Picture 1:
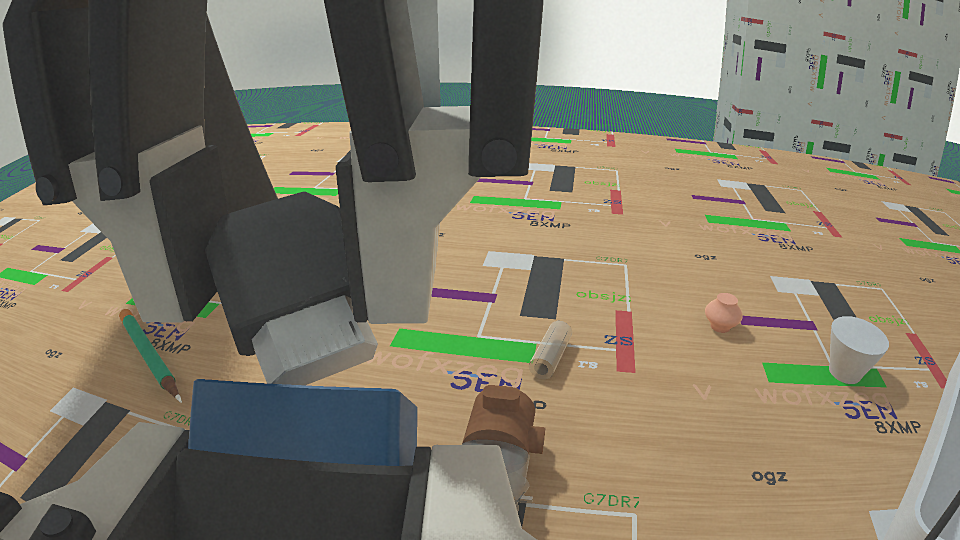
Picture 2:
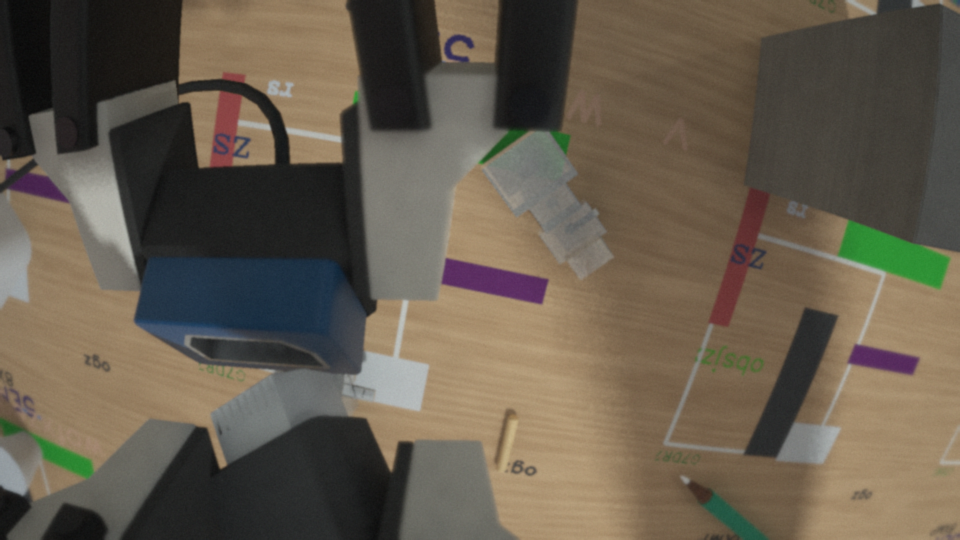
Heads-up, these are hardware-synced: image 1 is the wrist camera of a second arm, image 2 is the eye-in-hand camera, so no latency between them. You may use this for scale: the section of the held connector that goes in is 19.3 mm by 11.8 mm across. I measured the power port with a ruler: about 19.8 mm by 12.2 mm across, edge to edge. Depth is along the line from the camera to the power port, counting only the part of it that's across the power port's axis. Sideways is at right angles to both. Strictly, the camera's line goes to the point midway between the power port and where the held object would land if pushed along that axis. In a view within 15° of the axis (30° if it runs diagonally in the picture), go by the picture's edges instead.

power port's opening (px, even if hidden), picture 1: [312, 395]
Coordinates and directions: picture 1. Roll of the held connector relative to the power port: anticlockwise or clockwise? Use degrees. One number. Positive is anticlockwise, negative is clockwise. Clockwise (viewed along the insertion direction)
+19
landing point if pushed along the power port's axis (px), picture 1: [323, 400]
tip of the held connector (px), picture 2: [263, 396]
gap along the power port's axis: 5.3 mm
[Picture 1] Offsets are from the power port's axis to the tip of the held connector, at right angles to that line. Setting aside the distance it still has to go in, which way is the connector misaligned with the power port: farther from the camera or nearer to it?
Farther
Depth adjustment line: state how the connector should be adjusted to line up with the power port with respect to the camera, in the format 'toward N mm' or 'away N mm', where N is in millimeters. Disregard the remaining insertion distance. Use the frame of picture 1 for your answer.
toward 6.4 mm
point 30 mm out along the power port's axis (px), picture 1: [328, 212]
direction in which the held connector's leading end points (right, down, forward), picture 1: [0.47, 0.83, -0.31]
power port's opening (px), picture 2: [250, 352]
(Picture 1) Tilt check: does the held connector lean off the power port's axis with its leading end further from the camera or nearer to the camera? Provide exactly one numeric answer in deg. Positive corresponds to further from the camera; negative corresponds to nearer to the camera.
-9
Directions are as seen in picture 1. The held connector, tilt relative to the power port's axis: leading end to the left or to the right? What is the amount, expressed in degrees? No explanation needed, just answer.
27° right
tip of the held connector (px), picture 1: [325, 368]
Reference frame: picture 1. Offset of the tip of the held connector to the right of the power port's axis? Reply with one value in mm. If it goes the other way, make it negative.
+1.8
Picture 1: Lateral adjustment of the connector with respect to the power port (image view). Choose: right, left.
Left
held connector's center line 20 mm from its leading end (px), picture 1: [282, 266]
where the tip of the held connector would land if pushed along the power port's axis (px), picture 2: [267, 363]
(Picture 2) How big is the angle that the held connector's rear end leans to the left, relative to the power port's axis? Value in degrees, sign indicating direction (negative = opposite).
-25
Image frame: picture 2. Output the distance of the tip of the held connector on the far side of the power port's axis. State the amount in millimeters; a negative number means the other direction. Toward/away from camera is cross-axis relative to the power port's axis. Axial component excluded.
+6.0
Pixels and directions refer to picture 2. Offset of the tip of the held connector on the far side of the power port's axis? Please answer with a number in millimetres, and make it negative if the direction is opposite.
+6.0
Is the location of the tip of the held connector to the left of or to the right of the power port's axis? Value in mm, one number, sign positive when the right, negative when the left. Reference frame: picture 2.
+2.9
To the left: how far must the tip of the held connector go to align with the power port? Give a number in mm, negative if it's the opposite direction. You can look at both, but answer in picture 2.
+2.9
